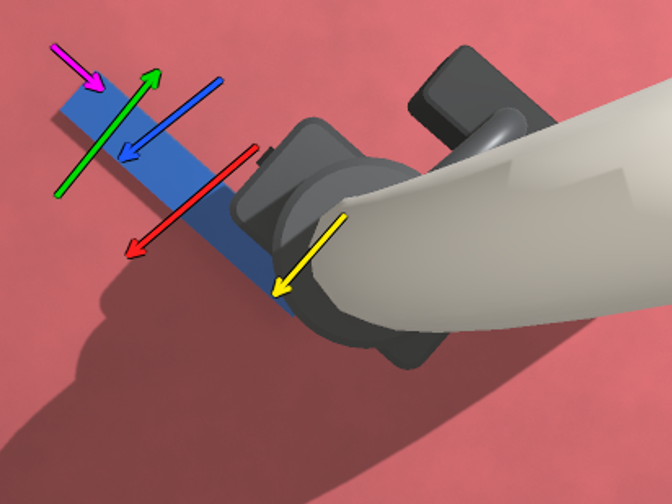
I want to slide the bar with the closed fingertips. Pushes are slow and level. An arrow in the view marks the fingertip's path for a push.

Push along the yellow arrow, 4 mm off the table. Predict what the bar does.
It slides, and turns clockwise by about 20° (seen from above).
